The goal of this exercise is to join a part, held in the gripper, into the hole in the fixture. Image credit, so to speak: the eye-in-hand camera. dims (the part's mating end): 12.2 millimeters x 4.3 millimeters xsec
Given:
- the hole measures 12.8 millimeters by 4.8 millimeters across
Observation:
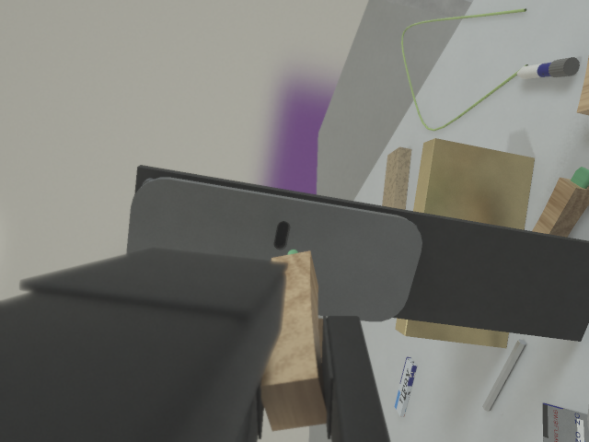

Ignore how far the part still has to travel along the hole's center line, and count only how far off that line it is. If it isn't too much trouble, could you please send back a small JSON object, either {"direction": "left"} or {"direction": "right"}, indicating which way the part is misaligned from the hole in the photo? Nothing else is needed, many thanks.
{"direction": "right"}

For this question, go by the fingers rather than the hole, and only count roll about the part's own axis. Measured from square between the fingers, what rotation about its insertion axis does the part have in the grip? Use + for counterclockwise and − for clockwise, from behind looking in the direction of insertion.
12°

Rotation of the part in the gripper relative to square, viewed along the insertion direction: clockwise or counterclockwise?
Counterclockwise

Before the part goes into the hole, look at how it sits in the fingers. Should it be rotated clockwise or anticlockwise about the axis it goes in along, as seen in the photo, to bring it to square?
It should be rotated clockwise.

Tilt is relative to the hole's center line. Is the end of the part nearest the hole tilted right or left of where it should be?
right

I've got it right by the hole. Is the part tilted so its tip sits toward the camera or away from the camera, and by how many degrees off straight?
Tip toward the camera, 7°

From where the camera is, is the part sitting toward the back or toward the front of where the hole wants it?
back

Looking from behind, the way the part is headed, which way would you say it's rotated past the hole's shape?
Counterclockwise.

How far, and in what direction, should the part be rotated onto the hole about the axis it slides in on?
23 degrees clockwise
